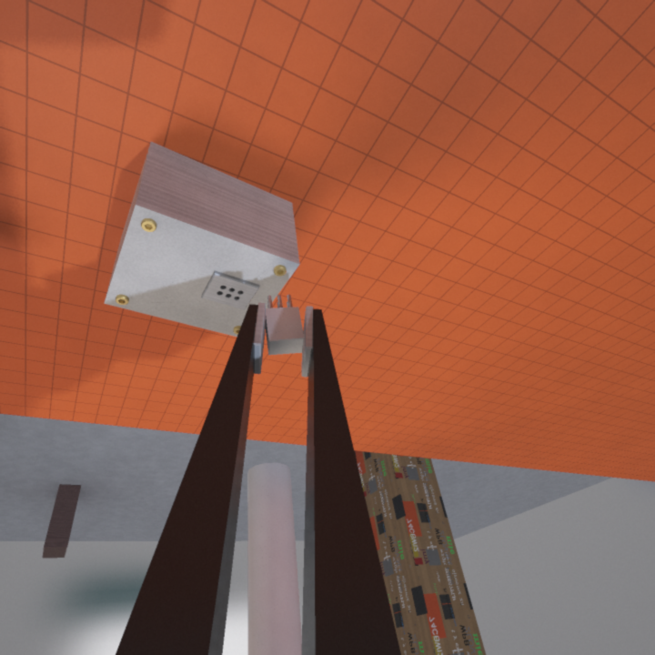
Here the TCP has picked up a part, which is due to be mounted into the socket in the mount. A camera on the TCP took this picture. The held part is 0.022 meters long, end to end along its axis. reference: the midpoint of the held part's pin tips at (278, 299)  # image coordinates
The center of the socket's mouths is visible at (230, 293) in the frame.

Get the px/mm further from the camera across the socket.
1.8
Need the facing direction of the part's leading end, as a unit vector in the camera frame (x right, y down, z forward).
[-0.17, -0.78, 0.61]
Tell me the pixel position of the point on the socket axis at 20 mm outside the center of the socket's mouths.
(229, 333)
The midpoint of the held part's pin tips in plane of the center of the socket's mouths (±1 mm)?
No
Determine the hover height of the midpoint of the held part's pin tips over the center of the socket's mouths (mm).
11.9
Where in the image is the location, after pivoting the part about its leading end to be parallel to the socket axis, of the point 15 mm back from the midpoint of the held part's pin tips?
(281, 332)
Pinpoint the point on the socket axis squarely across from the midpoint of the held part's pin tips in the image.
(229, 316)
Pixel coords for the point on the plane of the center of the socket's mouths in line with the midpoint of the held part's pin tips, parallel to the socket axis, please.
(277, 276)
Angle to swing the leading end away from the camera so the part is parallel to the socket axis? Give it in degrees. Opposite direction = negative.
-1
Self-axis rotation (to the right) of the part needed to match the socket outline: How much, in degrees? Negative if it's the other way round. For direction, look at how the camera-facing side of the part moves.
+25
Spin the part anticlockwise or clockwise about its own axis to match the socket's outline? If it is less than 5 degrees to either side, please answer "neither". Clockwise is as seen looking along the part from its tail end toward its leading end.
Clockwise
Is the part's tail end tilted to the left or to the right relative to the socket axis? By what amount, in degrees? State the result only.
3 degrees right
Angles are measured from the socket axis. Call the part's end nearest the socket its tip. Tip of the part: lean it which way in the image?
Right
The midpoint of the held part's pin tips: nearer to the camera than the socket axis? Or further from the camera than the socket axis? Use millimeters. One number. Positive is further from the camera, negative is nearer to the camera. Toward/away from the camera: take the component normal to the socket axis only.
-8.9
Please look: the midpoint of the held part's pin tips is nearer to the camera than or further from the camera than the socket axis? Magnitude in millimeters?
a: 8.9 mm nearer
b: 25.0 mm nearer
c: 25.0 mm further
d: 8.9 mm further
a
